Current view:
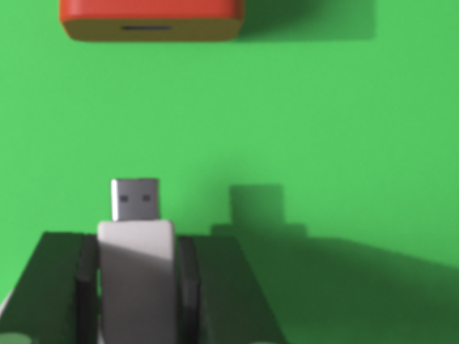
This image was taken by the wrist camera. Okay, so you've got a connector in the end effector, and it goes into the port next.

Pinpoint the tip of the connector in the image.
(134, 178)
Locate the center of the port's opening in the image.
(146, 28)
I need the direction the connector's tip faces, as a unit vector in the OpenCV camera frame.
[-0.03, -1.00, 0.08]
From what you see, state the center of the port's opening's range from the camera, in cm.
15.6 cm
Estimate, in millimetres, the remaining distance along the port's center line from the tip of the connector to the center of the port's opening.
26 mm
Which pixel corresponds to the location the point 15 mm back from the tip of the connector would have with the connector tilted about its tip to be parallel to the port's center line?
(133, 269)
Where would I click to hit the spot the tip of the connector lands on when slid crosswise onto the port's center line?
(144, 179)
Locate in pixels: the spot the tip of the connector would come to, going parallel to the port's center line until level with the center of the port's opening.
(137, 23)
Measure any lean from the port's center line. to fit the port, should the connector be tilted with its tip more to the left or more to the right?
right
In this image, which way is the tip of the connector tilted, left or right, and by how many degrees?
Left, 3 degrees
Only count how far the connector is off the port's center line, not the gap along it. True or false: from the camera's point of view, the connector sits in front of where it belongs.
True
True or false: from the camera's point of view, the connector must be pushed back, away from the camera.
True
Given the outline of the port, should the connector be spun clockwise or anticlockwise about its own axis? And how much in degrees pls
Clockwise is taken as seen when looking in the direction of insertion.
1° anticlockwise
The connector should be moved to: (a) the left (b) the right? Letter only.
b
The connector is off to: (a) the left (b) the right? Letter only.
a
